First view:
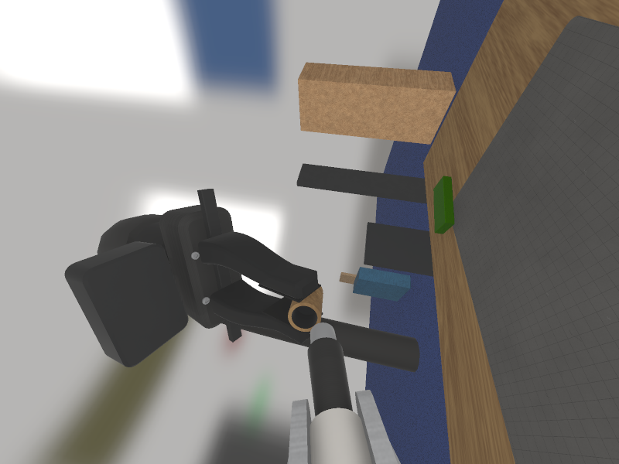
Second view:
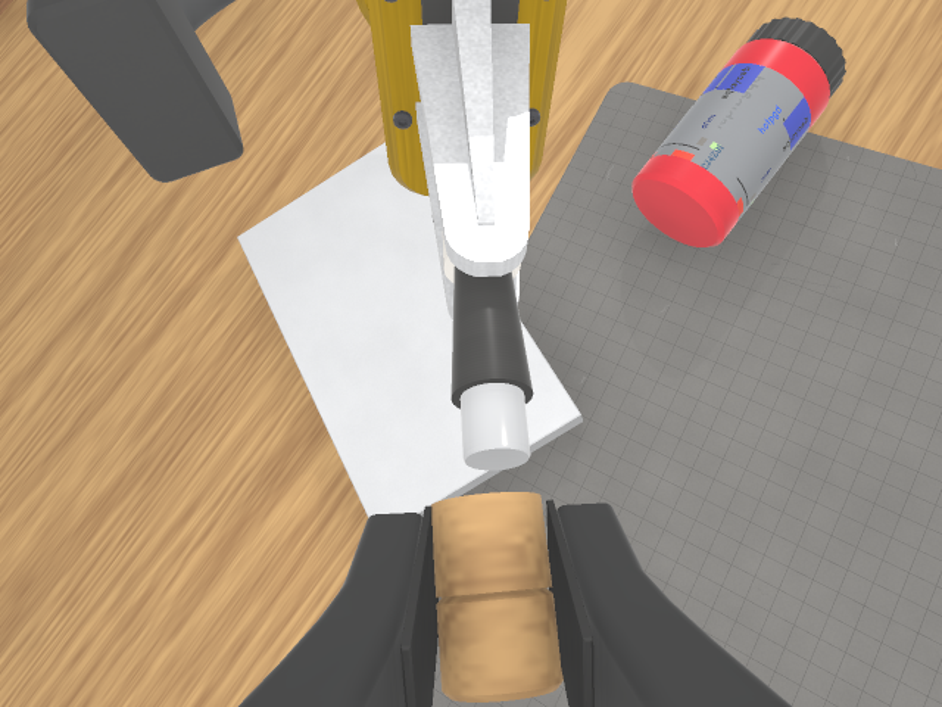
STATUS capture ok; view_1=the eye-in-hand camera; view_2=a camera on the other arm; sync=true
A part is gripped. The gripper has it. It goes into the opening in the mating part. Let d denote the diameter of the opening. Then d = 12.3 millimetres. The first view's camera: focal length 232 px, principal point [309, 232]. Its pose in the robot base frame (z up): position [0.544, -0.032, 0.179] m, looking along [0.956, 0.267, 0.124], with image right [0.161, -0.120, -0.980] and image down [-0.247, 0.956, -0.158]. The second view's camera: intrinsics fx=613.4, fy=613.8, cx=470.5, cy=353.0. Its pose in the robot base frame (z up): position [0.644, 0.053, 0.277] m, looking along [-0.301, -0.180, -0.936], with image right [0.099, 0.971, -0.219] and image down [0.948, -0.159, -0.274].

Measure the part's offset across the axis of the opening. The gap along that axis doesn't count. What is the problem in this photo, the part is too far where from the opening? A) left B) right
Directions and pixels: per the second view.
B
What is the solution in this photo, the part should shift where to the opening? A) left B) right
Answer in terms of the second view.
A
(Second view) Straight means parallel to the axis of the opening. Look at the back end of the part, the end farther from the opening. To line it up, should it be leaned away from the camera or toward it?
Toward it
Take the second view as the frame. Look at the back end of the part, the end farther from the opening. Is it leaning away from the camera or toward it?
Away
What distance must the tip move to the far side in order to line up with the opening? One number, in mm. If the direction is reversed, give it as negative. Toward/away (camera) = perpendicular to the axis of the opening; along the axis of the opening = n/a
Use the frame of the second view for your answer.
-9
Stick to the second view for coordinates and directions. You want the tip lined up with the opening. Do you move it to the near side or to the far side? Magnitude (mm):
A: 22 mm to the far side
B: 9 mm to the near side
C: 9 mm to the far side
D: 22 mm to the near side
B
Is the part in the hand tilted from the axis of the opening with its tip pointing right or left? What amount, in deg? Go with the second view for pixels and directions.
Left, 1°
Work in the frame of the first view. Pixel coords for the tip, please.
[322, 332]
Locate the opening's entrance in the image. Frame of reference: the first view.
[304, 317]
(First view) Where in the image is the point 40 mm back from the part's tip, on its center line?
[337, 434]
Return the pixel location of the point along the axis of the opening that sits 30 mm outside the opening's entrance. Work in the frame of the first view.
[293, 370]
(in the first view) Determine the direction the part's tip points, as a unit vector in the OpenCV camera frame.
[-0.05, -0.27, 0.96]
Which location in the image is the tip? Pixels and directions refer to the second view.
[497, 460]
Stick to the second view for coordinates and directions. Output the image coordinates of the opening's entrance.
[485, 501]
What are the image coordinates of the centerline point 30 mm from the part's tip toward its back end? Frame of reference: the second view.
[485, 303]
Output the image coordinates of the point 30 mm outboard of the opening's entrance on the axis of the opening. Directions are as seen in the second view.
[468, 310]
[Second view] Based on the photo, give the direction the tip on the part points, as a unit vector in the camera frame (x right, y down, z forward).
[0.05, 0.87, -0.49]
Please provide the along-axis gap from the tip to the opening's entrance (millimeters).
7 mm
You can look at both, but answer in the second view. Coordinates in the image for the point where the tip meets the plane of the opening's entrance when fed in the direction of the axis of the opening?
[501, 507]
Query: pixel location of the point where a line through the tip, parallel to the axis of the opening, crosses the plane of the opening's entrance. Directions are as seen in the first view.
[323, 321]
